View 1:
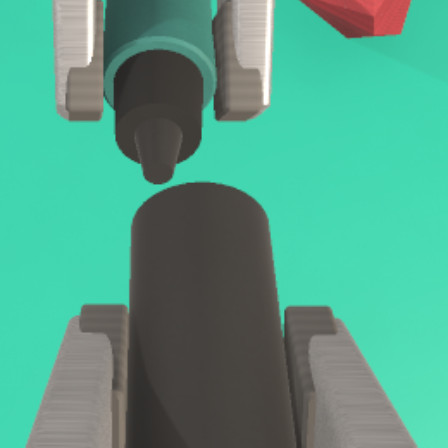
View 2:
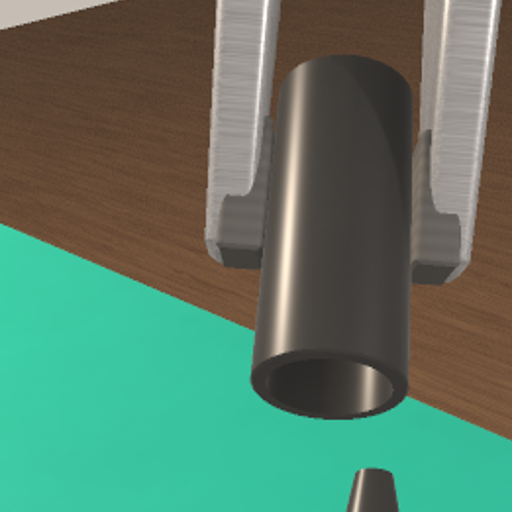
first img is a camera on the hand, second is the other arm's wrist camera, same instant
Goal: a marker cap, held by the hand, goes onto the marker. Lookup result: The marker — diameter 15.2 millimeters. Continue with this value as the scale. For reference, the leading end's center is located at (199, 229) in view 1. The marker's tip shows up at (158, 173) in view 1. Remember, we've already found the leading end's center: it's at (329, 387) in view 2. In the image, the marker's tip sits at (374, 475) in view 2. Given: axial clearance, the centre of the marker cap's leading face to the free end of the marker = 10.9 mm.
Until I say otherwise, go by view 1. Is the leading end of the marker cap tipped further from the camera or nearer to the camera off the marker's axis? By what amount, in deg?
0.0 degrees
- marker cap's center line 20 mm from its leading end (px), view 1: (205, 349)
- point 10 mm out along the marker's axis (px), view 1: (158, 223)
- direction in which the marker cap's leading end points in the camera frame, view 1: [0.01, -0.60, 0.80]
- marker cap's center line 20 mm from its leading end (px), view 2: (337, 252)
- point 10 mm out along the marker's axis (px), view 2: (376, 398)
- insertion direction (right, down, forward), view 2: [-0.06, 0.83, -0.55]
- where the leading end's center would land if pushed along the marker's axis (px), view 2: (324, 471)
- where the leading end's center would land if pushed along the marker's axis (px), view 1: (197, 174)
